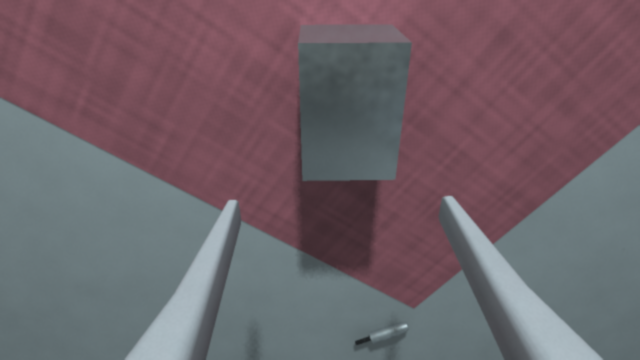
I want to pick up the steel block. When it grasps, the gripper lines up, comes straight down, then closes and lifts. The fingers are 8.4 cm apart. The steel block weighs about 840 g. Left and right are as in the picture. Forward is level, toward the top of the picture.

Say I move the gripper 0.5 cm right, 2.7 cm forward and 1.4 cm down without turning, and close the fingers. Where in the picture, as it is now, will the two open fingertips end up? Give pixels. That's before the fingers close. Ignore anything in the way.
[250, 136] and [452, 133]

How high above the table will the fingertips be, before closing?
4.7 cm

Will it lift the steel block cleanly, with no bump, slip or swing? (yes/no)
no

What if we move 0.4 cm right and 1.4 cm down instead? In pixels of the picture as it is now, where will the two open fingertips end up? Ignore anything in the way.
[253, 192] and [439, 189]

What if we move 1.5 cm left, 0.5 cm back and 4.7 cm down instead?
[226, 166] and [383, 163]
